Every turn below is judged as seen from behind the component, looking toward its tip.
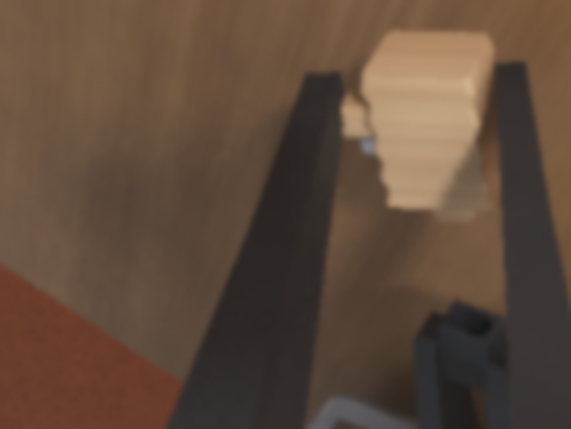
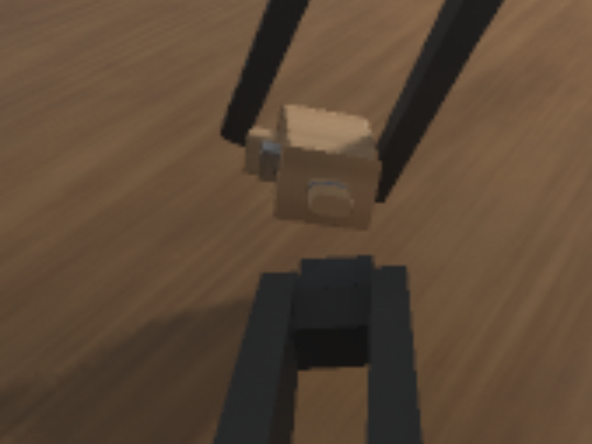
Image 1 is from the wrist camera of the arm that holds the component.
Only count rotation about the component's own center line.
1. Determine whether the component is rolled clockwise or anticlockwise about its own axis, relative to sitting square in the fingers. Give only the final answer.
Clockwise
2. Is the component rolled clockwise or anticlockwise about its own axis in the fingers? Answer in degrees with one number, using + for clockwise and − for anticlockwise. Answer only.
14
